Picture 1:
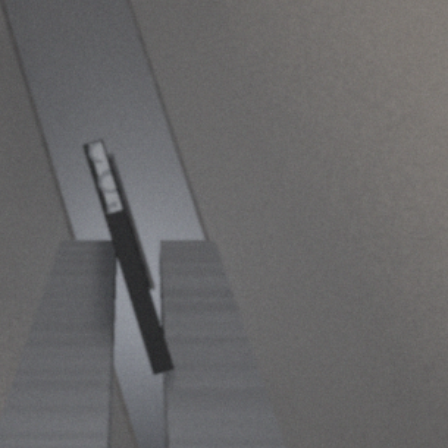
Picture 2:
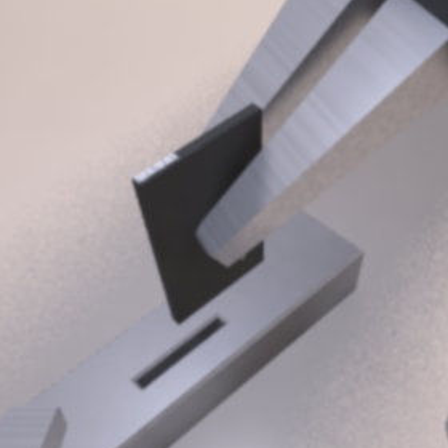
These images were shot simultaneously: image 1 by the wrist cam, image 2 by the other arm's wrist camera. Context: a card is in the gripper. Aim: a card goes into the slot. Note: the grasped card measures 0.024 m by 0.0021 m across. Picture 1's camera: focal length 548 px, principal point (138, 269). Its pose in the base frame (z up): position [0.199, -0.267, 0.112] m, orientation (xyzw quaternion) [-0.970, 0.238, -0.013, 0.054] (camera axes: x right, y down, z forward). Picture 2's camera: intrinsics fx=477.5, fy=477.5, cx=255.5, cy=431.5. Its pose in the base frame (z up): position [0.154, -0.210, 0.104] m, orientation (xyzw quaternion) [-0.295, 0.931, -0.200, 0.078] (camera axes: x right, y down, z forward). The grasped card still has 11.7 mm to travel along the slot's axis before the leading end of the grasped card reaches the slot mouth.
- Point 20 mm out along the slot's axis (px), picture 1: (119, 196)
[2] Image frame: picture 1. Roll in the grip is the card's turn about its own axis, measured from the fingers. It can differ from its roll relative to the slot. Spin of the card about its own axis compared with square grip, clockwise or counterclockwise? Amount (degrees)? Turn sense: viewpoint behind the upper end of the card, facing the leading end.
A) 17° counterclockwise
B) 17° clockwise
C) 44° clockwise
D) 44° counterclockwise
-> A
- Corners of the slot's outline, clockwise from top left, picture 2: (134, 379), (217, 315), (225, 321), (142, 387)
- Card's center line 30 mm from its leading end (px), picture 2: (200, 154)
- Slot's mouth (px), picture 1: (122, 223)
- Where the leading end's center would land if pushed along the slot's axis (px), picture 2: (224, 324)
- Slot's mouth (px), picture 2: (181, 350)
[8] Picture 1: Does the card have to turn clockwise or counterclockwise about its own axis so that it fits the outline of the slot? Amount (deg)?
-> 0°
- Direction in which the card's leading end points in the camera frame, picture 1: [0.00, 0.11, 0.99]
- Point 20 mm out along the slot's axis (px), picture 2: (163, 288)
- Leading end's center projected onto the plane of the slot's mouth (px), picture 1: (132, 287)
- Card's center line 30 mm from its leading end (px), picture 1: (127, 256)
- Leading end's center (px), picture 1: (131, 282)
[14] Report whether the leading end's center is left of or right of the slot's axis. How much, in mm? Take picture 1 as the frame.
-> Right, 1.7 mm
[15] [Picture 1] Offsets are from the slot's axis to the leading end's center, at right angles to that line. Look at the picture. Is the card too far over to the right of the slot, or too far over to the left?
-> right
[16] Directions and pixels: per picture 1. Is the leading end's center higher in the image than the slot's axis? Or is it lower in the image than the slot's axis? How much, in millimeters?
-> Lower, 11.7 mm
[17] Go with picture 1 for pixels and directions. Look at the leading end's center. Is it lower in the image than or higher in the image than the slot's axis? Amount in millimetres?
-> Lower, 11.7 mm
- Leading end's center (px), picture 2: (219, 289)
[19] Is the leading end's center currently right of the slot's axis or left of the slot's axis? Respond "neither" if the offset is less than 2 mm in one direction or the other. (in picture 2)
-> Right
